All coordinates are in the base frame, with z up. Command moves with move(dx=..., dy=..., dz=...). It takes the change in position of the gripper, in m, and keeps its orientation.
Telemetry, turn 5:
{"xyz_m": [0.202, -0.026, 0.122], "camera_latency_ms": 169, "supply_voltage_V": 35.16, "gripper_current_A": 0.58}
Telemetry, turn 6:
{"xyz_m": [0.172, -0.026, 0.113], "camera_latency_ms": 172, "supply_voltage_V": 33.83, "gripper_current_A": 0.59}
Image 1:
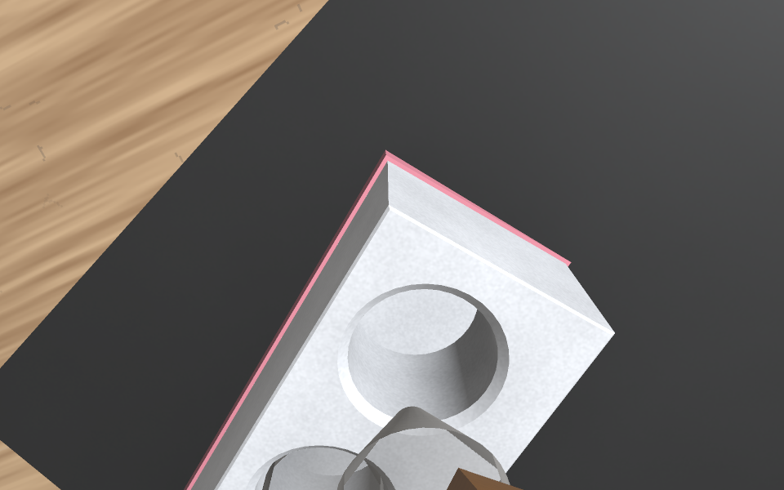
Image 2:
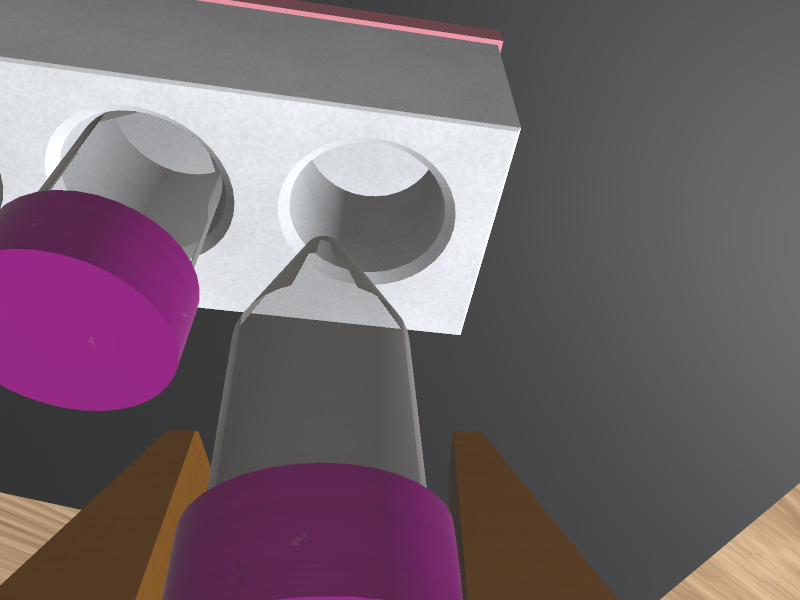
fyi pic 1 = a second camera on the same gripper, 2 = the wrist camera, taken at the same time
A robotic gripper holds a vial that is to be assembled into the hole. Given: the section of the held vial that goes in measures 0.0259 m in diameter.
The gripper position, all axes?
[0.172, -0.026, 0.113]

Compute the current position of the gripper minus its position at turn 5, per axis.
[-0.030, 0.000, -0.009]

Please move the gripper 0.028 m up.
move(dx=0.000, dy=0.000, dz=0.028)

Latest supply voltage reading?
33.83 V
